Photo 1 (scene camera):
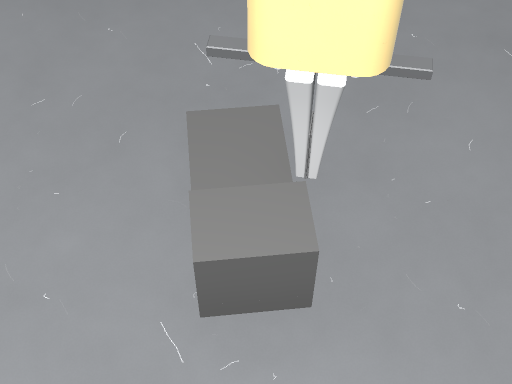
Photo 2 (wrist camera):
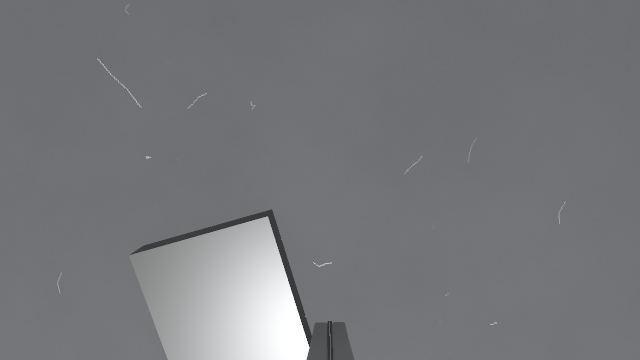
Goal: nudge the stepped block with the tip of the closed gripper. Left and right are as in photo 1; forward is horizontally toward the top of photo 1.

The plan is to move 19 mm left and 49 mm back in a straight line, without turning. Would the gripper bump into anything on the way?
Yes
